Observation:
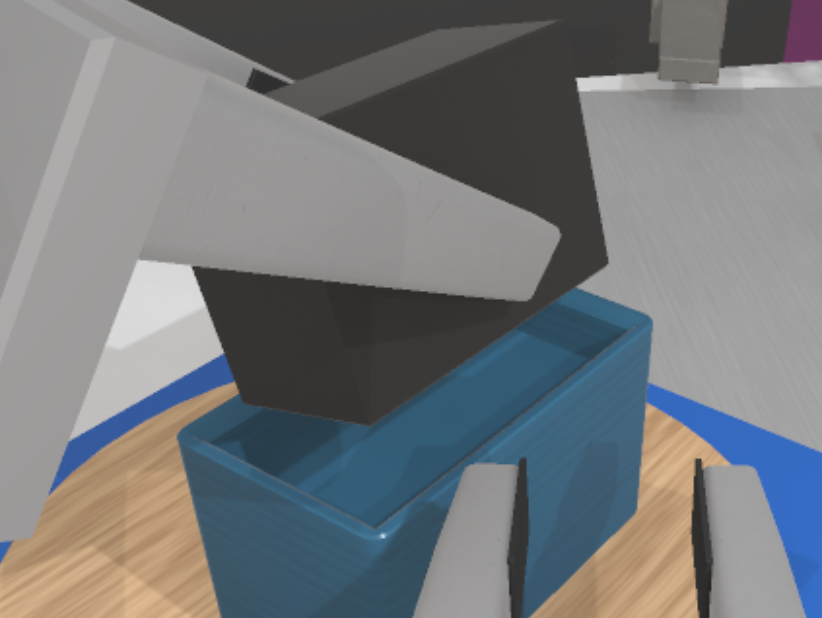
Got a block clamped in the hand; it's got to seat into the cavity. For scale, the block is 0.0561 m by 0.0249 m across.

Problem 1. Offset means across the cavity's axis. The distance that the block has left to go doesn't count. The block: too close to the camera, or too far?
Too far
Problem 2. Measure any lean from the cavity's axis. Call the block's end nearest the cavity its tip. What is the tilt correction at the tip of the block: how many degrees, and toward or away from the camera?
11° away from the camera
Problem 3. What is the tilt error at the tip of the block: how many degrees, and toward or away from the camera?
11° toward the camera
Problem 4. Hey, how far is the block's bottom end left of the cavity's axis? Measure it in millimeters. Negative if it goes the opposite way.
-0.9
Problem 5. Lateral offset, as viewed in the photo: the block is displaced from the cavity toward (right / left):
Right
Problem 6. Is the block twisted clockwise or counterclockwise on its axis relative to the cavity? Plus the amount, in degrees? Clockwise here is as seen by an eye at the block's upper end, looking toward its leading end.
0°
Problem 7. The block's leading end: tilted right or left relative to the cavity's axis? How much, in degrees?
11° right
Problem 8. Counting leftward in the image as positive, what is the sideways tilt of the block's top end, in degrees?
11°
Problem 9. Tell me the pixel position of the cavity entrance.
[435, 371]
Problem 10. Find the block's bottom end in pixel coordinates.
[439, 331]
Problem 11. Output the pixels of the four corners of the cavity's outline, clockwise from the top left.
[206, 431], [480, 262], [629, 319], [374, 517]
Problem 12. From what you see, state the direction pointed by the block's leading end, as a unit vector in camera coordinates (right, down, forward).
[0.17, 0.83, 0.53]
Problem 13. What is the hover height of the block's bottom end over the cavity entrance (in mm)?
6.4
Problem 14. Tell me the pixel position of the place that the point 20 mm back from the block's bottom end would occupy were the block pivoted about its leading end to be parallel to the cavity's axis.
[432, 206]
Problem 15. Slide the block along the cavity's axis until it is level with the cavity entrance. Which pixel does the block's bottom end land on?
[441, 367]
